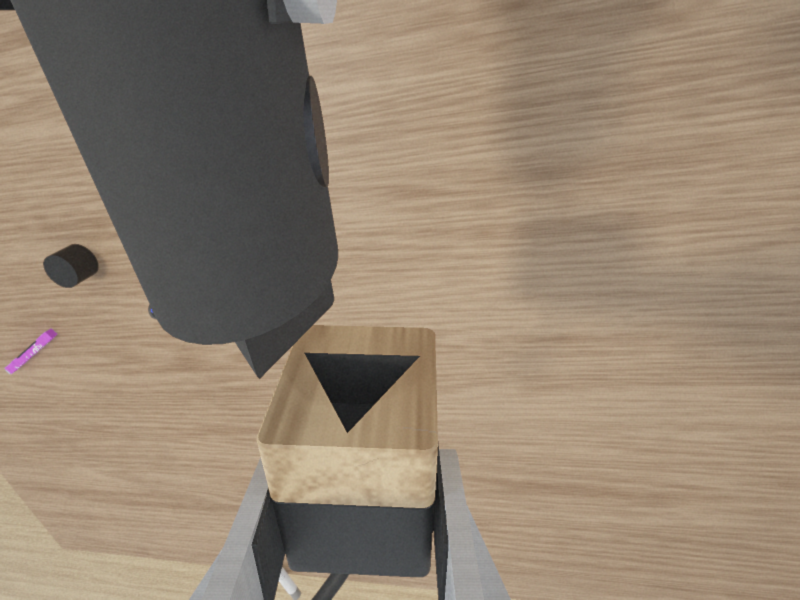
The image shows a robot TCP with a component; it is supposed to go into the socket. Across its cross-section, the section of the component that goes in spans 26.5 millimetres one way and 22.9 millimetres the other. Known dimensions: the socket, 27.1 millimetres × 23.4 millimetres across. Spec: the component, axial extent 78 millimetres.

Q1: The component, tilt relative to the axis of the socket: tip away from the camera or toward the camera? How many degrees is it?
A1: 0°

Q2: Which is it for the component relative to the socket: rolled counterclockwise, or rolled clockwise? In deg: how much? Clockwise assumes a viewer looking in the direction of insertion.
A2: 7° counterclockwise

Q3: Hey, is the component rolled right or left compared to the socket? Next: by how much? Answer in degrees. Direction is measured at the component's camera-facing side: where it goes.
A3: 7° right

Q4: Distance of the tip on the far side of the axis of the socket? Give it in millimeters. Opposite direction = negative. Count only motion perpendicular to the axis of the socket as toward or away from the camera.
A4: 6.8

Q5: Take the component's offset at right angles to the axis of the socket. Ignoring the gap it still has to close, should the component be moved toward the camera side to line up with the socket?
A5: Yes

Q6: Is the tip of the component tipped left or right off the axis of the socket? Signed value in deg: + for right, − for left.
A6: 4

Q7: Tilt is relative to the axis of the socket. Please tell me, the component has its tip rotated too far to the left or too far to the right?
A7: Too far to the right.
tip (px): (271, 331)
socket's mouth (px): (357, 377)
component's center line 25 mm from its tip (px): (239, 221)
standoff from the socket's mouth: 10.4 mm
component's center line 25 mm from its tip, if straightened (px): (249, 219)
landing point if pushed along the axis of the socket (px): (278, 368)
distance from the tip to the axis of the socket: 17.9 mm
